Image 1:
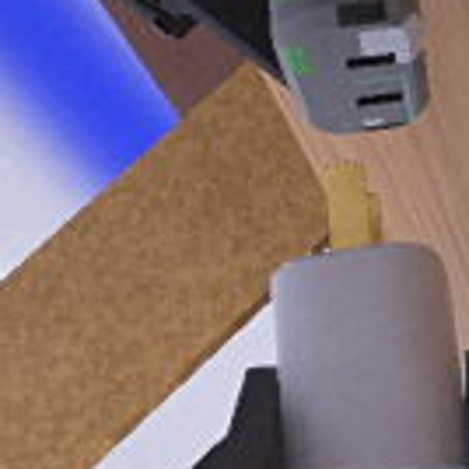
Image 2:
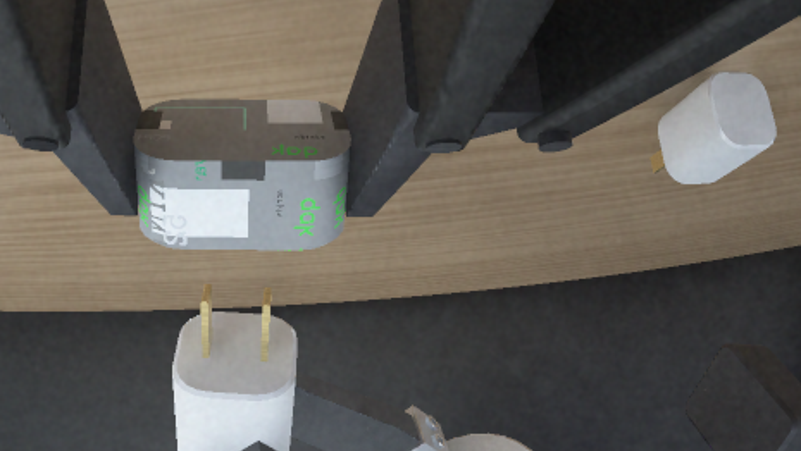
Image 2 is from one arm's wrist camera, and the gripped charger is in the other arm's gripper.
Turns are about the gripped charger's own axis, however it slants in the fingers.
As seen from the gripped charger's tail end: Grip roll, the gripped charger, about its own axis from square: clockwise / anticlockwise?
anticlockwise
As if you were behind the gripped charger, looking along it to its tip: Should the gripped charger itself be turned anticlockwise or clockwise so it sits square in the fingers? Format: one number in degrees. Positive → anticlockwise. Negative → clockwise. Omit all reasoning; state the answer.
-10
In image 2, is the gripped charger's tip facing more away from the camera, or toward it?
toward
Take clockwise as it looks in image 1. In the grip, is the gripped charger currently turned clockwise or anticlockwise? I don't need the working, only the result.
anticlockwise
